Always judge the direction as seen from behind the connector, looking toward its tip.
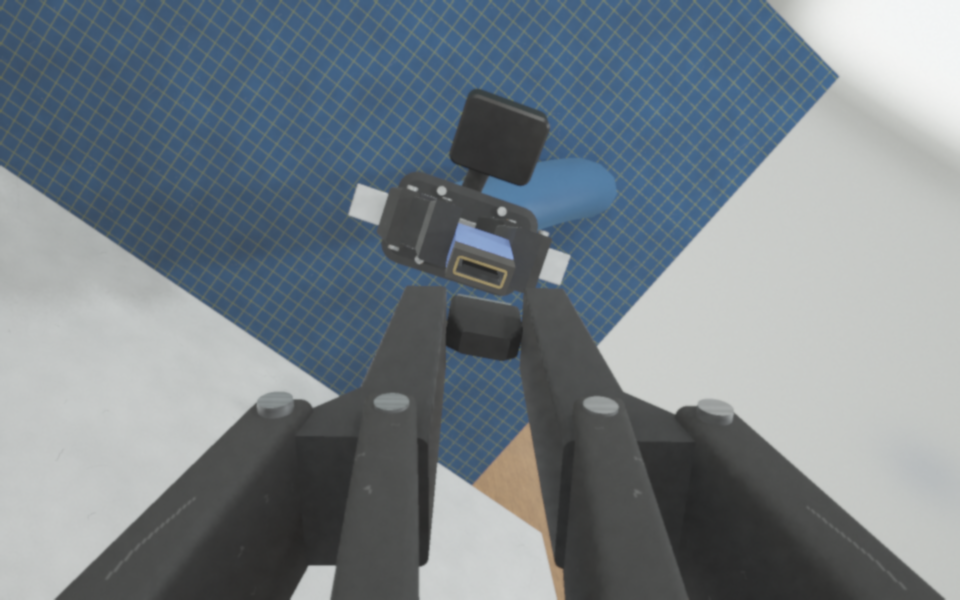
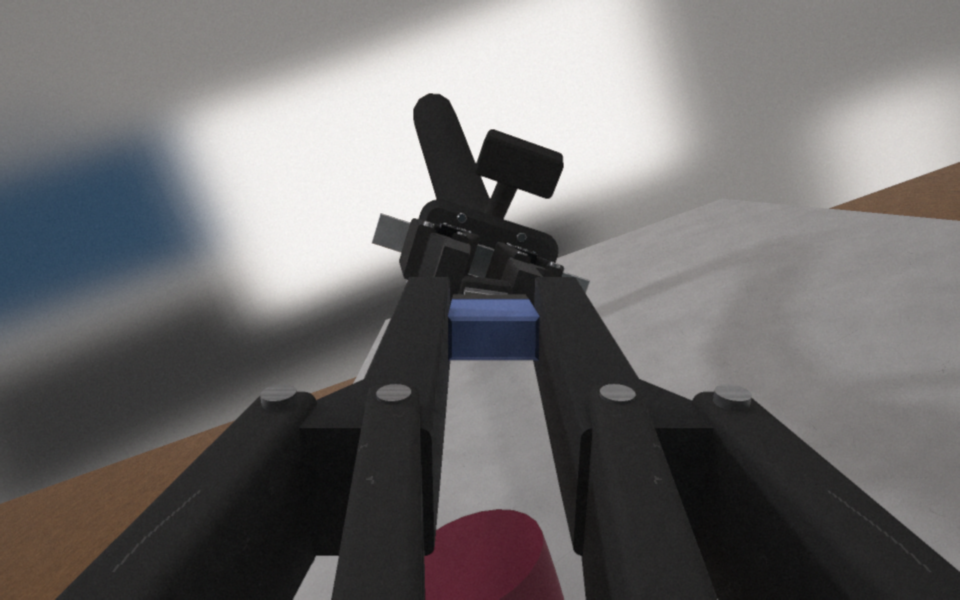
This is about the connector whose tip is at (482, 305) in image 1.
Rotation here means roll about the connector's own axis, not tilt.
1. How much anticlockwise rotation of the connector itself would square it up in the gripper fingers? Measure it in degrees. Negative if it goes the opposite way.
10
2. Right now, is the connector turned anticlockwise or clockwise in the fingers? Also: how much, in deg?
10° clockwise
